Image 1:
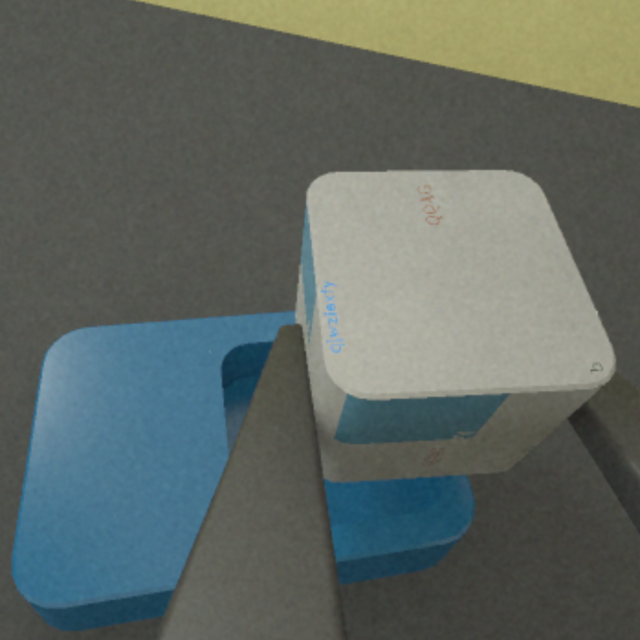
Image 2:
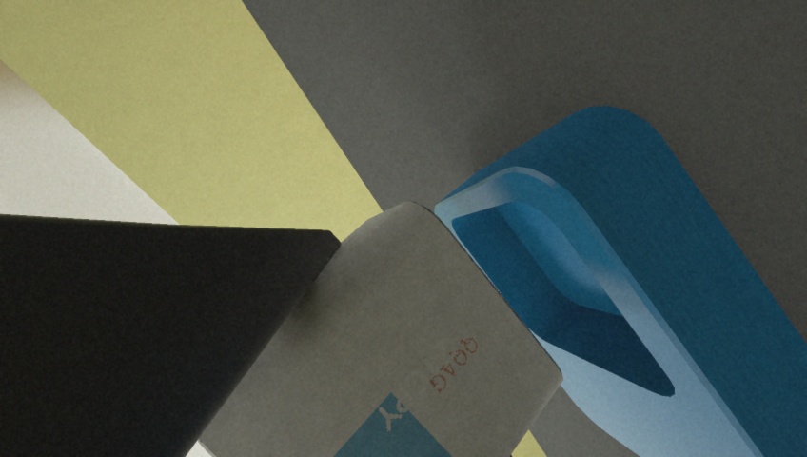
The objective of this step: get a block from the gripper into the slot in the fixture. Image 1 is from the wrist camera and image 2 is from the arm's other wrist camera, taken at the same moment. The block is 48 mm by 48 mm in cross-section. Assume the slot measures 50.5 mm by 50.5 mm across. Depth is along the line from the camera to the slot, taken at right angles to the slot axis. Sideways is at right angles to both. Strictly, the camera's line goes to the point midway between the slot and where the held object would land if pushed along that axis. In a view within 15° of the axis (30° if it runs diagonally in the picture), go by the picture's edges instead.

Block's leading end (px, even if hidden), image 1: (400, 374)
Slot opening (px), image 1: (326, 419)
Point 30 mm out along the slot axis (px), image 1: (344, 353)
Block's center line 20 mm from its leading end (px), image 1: (418, 333)
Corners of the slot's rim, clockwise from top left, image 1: (218, 345), (392, 330), (453, 507), (236, 540)
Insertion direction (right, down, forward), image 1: [-0.11, 0.70, 0.70]
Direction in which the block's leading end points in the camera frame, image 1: [-0.06, 0.62, 0.79]
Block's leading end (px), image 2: (445, 283)
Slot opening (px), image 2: (533, 288)
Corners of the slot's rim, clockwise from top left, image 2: (445, 220), (534, 194), (694, 412), (532, 335)
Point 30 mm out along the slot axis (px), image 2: (447, 366)
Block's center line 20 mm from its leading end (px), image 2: (388, 343)
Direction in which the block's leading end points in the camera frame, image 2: [0.71, -0.65, 0.28]
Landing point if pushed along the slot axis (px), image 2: (496, 240)
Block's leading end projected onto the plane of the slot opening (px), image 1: (384, 410)
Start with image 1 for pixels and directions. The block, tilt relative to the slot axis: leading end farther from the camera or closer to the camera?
Farther
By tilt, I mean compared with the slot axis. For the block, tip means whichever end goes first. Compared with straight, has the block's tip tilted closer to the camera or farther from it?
Farther from the camera.
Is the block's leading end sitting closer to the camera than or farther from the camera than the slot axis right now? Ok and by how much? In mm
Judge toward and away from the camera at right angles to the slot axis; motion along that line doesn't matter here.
8.7 mm farther
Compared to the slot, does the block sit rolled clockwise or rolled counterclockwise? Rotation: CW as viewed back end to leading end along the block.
Clockwise
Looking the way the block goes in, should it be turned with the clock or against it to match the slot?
Against it
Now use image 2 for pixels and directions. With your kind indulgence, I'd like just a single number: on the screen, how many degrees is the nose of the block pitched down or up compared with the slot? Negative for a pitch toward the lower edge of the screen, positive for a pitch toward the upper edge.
+6°
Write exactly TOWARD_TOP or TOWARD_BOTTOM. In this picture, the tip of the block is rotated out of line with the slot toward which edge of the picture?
TOWARD_TOP
